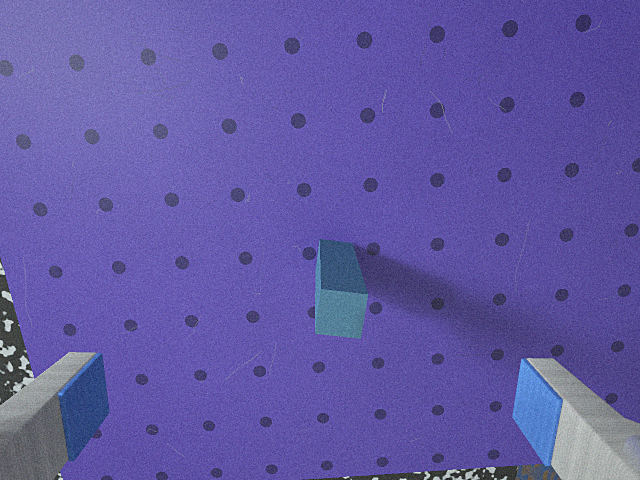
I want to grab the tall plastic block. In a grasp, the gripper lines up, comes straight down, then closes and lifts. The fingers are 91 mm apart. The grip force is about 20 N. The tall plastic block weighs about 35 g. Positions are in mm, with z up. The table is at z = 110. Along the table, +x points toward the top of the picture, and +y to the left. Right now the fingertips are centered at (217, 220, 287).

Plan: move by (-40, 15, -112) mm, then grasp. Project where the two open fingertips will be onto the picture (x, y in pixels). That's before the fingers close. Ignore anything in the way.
(193, 322) and (375, 325)

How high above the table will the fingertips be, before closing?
65 mm

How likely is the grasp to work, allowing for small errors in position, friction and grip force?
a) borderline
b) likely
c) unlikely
c
